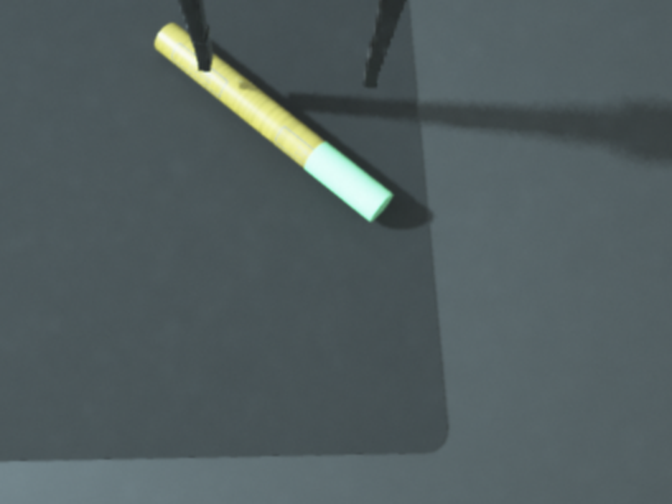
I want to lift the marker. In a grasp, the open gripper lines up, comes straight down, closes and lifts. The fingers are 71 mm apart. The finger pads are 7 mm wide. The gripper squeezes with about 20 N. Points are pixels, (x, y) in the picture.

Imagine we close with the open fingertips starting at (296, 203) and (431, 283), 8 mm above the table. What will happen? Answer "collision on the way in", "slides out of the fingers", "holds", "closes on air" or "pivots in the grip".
closes on air
